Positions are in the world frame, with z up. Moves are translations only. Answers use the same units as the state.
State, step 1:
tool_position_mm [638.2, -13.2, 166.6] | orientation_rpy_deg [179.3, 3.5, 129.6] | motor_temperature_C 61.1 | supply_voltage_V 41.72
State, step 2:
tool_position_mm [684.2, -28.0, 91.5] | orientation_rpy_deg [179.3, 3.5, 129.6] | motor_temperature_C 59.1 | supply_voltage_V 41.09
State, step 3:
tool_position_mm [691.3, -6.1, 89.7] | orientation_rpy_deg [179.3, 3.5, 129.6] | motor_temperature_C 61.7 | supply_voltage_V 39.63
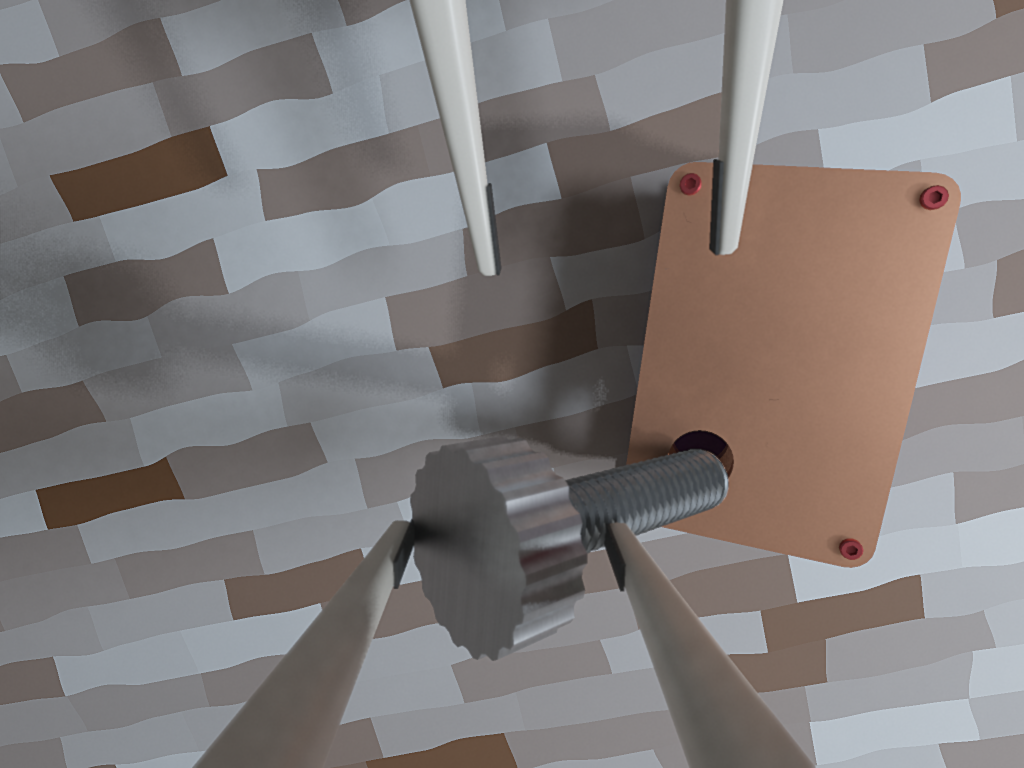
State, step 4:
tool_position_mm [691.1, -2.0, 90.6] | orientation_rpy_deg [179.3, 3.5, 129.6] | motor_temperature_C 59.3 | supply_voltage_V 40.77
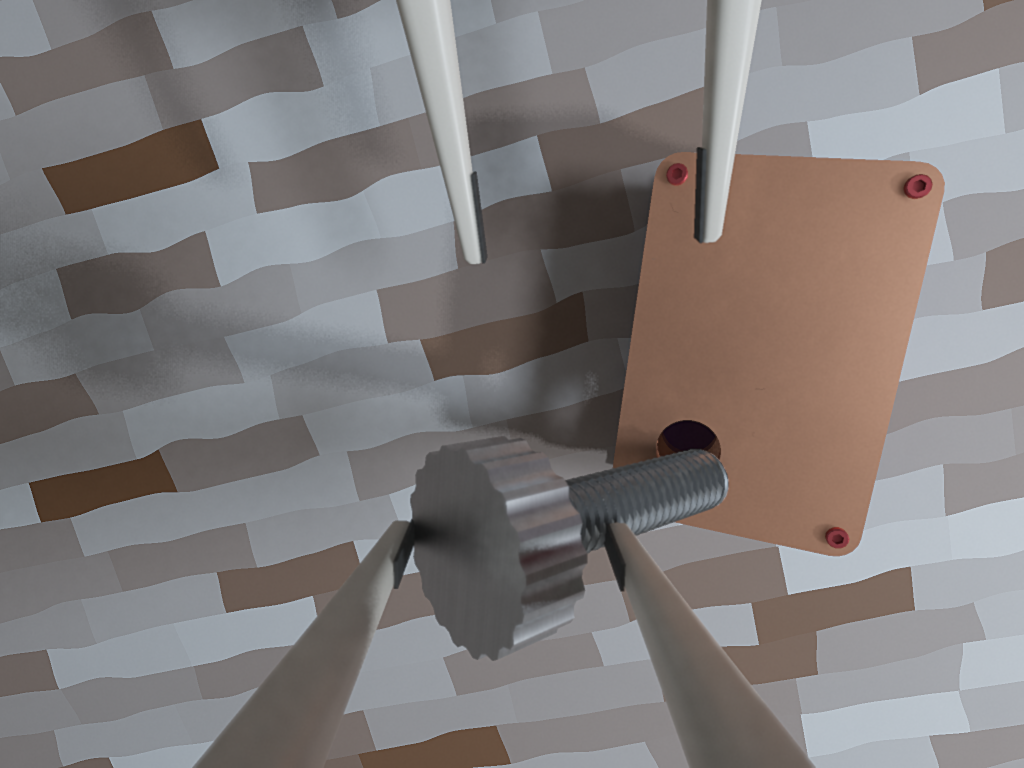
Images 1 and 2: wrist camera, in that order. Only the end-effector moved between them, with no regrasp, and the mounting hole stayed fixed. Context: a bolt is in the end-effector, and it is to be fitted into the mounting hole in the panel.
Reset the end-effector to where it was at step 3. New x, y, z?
[691.3, -6.1, 89.7]

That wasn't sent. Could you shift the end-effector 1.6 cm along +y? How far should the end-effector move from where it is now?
[0.0, 16.0, 0.0]
